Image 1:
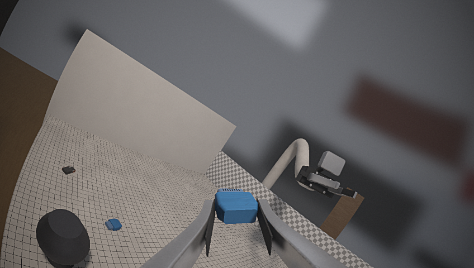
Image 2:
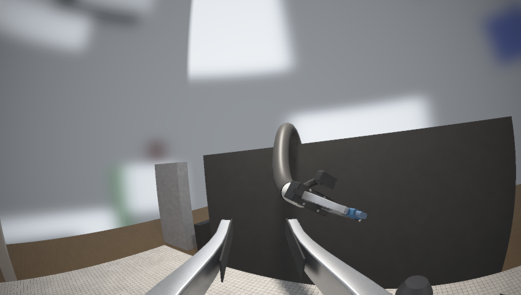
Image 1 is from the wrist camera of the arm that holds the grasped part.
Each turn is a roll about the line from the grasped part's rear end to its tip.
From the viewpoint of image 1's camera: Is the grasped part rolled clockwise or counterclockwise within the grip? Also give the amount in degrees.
clockwise, 5.8°

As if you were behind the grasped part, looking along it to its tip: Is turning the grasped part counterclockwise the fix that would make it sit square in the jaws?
yes

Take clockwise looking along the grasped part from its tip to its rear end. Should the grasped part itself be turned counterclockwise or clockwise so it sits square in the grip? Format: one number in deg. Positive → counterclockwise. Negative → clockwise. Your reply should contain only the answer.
-5.8

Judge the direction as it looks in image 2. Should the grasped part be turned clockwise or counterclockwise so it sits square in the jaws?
clockwise
